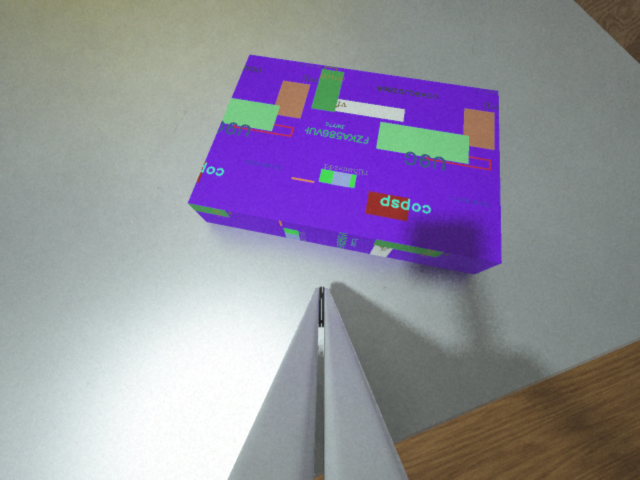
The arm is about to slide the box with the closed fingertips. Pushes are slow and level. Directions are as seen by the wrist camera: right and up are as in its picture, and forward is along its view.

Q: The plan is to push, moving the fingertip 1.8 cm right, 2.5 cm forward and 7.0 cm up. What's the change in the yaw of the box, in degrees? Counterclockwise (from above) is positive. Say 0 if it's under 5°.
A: 0

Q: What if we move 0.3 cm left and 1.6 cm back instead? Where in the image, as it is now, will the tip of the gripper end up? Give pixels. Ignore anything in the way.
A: (316, 300)

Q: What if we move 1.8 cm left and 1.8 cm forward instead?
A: (291, 287)
